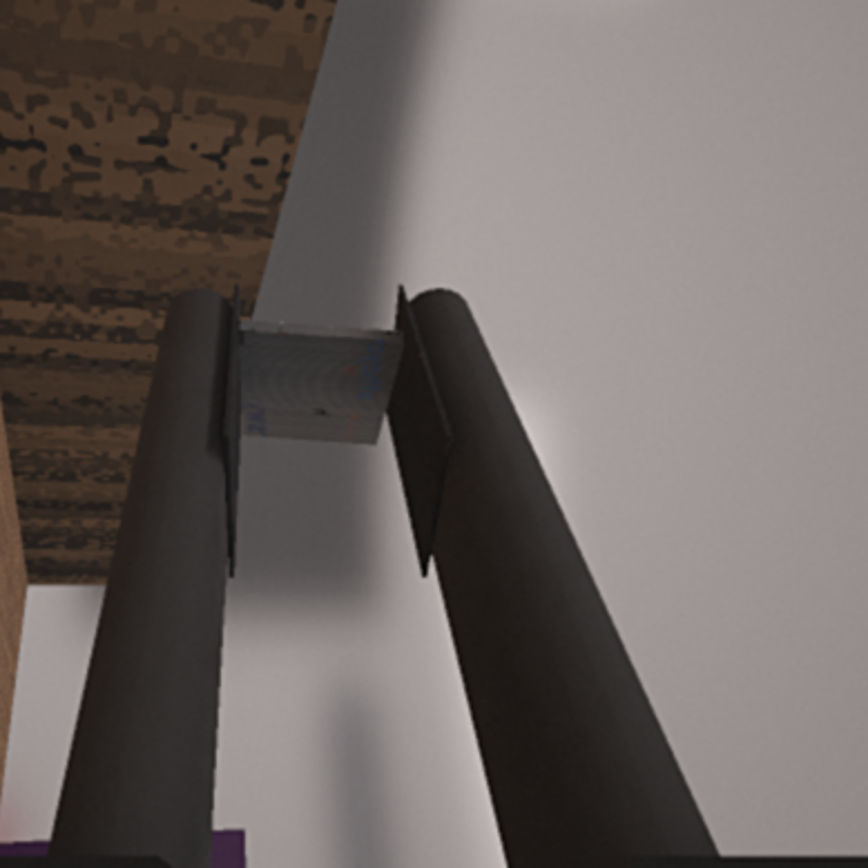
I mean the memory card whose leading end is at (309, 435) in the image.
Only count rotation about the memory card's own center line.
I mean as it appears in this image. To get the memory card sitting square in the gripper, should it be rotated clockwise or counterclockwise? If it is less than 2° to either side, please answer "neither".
Counterclockwise
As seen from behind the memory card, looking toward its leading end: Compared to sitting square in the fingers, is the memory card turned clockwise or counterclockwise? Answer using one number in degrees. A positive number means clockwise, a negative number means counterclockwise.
5
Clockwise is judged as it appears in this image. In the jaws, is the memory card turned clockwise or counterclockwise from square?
Clockwise
